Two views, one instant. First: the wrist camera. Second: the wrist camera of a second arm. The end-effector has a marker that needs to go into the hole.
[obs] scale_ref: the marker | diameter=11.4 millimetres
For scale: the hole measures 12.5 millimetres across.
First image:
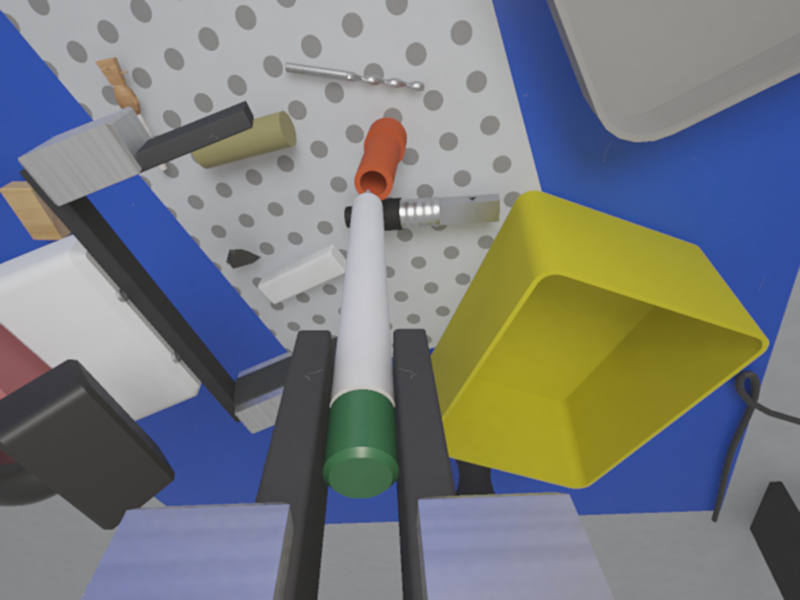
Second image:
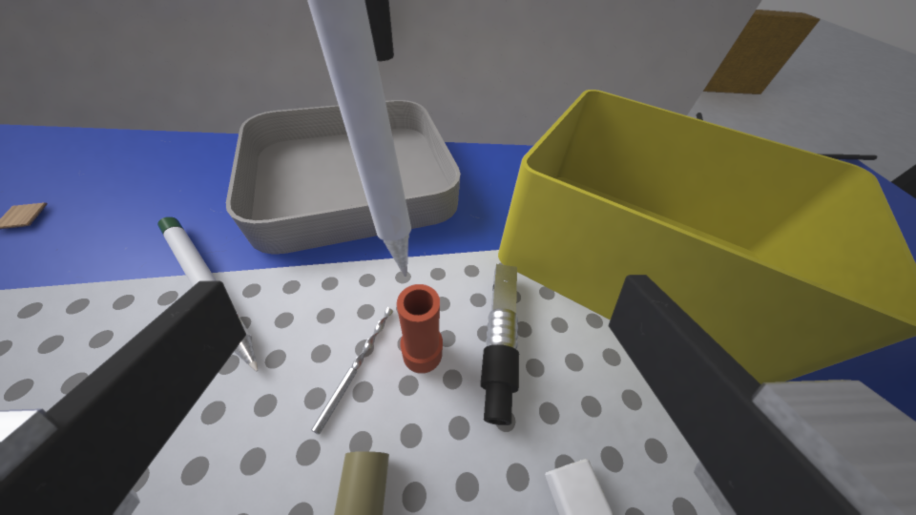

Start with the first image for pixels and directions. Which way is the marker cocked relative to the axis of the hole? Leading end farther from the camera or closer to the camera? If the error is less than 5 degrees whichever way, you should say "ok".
farther
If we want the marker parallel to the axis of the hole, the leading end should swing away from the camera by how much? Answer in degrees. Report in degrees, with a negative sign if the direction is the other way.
-12.1
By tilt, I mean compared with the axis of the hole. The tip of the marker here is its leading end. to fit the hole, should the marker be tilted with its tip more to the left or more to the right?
right
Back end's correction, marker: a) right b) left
b
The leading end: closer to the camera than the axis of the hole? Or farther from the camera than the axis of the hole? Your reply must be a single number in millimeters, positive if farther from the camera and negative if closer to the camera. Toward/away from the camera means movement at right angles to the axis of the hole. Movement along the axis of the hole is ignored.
-4.3
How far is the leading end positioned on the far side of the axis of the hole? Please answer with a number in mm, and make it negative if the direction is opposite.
-4.3
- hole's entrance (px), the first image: (373, 183)
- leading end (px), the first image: (367, 191)
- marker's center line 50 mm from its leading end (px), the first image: (366, 237)
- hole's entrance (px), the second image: (418, 302)
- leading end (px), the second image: (405, 275)
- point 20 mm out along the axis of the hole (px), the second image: (416, 273)
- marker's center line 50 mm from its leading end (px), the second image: (372, 142)
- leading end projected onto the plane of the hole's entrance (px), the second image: (408, 298)
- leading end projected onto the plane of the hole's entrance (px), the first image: (373, 174)
